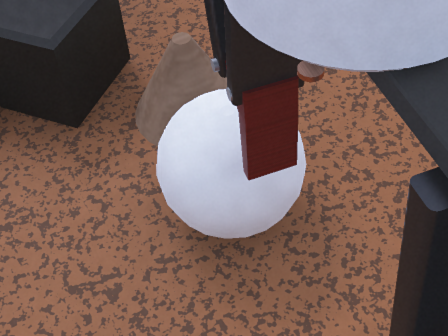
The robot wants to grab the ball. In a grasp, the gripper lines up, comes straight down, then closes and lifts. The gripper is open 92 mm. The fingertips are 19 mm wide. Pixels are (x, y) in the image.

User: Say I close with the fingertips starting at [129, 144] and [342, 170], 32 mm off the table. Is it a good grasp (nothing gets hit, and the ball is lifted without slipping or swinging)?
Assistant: Yes
